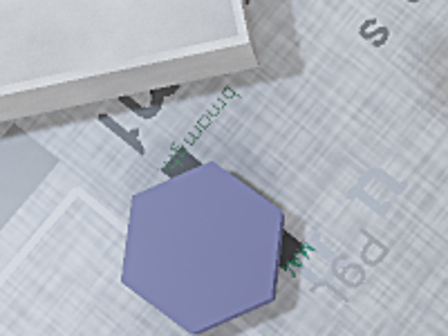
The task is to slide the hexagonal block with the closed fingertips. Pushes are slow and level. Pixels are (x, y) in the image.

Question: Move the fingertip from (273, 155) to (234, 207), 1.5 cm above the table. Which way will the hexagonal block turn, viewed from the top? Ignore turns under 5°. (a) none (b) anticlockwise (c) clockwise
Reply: a
